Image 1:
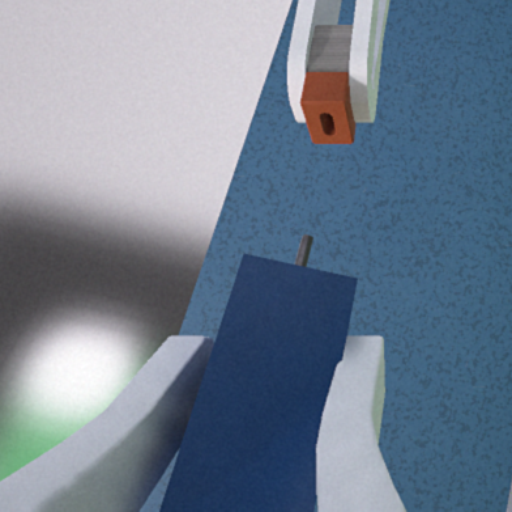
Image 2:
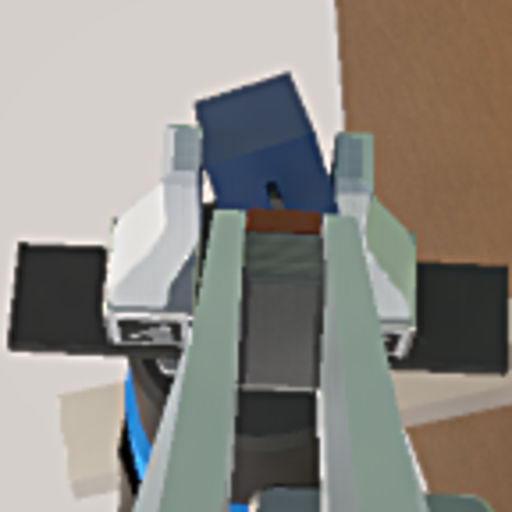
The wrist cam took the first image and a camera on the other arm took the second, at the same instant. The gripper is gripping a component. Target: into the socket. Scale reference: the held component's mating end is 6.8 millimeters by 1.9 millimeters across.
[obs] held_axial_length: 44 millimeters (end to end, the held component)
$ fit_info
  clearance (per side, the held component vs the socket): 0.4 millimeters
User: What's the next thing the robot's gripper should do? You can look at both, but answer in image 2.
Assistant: Swing the component's tail end 6 degrees right, pivoting on its tip. Turn it 19 degrees counterclockwise, as seen from its tail end. Move the component 3.8 mm towards the camera. Then push it straight in.
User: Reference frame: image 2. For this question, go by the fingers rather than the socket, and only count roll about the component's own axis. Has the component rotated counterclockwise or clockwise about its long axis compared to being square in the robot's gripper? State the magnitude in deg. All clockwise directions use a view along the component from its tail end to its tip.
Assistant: clockwise, 19 degrees
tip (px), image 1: (306, 241)
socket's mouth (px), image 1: (328, 124)
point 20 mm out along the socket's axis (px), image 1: (315, 207)
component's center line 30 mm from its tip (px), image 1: (255, 439)
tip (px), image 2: (281, 218)
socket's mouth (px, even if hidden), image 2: (281, 262)
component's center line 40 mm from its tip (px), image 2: (257, 139)
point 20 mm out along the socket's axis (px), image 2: (281, 212)
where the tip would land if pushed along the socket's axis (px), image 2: (281, 290)
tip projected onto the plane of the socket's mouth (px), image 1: (326, 113)
